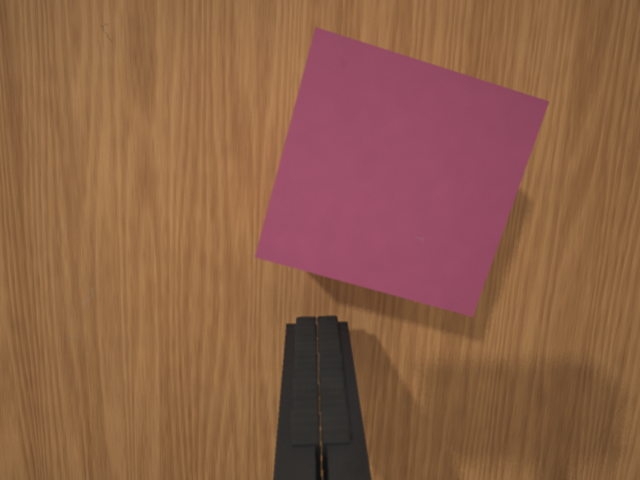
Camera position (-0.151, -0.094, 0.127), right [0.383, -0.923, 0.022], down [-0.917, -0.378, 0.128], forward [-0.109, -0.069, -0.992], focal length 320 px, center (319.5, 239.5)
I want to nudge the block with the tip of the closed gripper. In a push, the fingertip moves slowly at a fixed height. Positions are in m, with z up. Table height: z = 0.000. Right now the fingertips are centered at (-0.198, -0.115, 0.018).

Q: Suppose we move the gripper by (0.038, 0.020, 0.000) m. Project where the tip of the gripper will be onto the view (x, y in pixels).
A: (305, 223)

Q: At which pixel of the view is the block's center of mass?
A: (381, 184)

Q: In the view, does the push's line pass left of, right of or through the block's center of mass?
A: Left of it

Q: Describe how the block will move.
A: It slides, and turns clockwise by about 25° (seen from above).

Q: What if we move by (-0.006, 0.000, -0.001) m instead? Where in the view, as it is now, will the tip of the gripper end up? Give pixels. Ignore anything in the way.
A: (311, 355)

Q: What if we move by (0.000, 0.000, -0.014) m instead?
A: (317, 328)

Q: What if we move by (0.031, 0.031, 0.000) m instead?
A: (267, 231)

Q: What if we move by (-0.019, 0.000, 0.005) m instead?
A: (297, 397)

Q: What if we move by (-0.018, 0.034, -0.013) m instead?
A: (221, 337)
